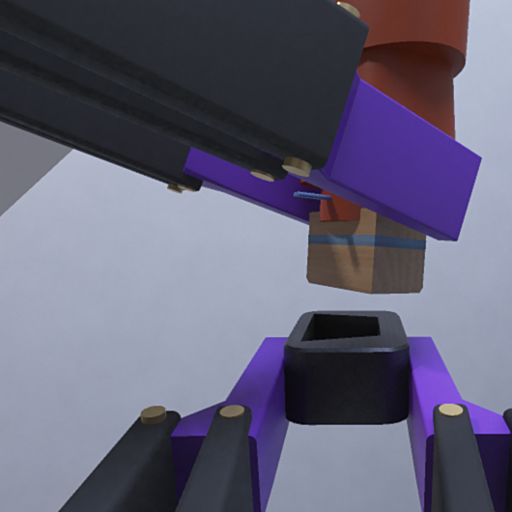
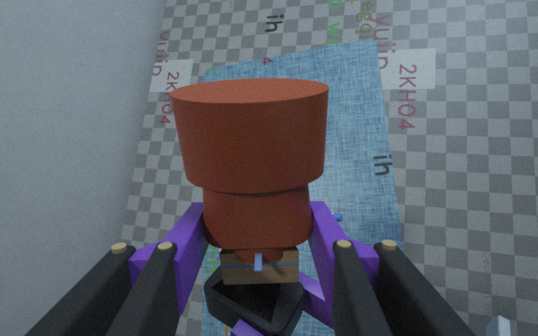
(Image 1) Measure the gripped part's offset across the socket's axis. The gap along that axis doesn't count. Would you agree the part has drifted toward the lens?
Yes
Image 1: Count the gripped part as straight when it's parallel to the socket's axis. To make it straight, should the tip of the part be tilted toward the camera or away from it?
The tip should be tilted 5° away from the camera.
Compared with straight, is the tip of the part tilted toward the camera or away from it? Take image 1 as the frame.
The tip is tilted 5° toward the camera.
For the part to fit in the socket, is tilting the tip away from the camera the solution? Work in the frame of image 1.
Yes
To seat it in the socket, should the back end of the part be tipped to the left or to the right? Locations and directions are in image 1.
left
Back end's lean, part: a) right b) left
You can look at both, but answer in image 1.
a
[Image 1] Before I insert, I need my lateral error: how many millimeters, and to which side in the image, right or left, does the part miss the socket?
6.6 mm, right
